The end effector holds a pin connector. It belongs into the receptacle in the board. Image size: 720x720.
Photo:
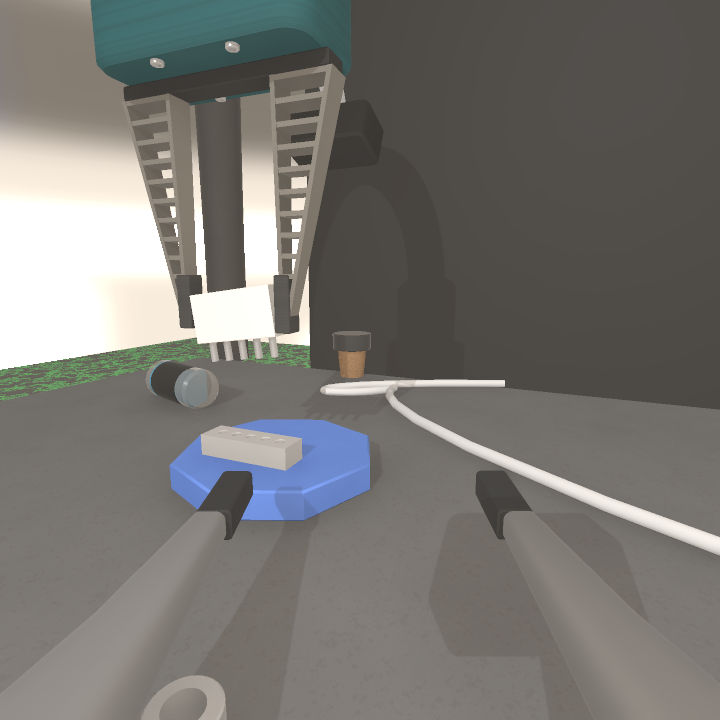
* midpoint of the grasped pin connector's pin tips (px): (244, 359)
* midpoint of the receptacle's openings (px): (250, 436)
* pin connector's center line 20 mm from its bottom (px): (237, 314)
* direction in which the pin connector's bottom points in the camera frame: [0.12, 0.98, 0.14]
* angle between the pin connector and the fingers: 7°
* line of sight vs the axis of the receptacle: 70°
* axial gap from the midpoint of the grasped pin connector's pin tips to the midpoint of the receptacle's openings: 36.9 mm
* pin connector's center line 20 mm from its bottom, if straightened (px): (242, 314)
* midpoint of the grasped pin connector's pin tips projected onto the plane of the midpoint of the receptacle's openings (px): (248, 437)
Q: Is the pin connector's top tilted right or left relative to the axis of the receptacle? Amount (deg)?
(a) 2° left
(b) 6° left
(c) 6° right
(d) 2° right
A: b
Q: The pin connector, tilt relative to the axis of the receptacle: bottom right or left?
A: right
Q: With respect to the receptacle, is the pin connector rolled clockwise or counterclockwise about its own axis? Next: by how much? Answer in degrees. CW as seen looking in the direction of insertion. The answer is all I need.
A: 2° counterclockwise
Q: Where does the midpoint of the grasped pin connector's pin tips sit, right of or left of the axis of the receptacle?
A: left
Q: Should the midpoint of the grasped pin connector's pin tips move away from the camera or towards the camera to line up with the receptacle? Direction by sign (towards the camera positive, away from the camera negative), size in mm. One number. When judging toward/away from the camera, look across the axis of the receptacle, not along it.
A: -1.7
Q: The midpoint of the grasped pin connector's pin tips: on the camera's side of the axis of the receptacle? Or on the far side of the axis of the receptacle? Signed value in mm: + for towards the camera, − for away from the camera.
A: +1.7
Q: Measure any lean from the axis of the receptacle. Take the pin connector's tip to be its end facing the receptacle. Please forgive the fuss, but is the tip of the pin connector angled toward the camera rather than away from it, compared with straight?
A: Yes
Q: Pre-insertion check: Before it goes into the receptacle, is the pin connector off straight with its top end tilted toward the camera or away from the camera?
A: Its top end is tilted 4° away from the camera.
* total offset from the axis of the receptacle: 2.1 mm
